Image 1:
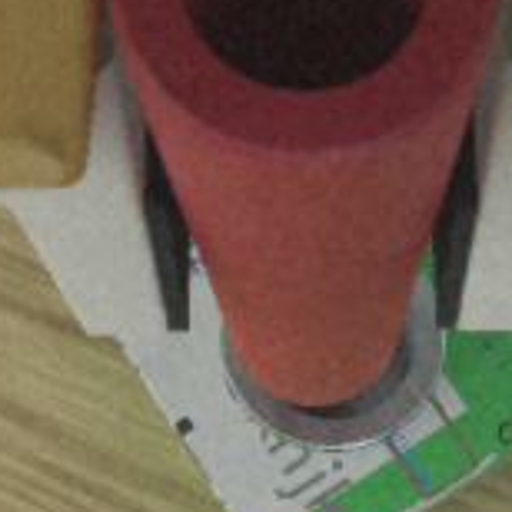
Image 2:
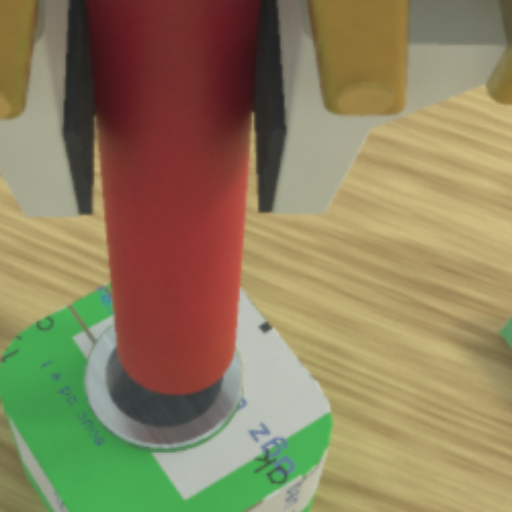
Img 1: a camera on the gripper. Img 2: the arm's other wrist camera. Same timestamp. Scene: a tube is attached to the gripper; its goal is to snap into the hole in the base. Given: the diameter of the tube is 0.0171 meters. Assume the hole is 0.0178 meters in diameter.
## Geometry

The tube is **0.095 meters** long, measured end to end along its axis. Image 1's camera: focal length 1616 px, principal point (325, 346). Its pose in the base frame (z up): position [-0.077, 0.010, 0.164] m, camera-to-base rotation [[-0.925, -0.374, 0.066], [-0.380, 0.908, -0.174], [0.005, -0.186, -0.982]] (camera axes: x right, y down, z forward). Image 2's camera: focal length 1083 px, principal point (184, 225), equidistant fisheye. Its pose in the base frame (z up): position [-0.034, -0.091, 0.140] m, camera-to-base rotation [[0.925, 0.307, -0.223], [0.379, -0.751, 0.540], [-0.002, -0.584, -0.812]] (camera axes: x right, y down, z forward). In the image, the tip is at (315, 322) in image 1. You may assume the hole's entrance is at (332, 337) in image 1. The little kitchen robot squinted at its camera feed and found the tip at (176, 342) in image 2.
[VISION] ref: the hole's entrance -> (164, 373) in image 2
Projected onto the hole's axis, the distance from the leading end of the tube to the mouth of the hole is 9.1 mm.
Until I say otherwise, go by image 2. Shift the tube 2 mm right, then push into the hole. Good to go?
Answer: Not yet. That move goes the wrong way. Tilt the tube's back end 2.4 degrees toward the camera, pivoting on its tip. Shift the tube 2 mm left. Then guide it straight in.
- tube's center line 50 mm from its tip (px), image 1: (311, 208)
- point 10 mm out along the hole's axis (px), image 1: (333, 318)
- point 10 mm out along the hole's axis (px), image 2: (162, 341)
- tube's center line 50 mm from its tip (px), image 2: (173, 94)
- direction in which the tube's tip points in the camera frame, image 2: [0.00, 0.62, 0.79]
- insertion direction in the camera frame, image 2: [0.00, 0.58, 0.81]
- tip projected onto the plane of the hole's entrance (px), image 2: (176, 372)
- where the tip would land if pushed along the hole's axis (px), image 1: (315, 339)
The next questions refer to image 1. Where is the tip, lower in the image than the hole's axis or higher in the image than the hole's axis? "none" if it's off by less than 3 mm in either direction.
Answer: none
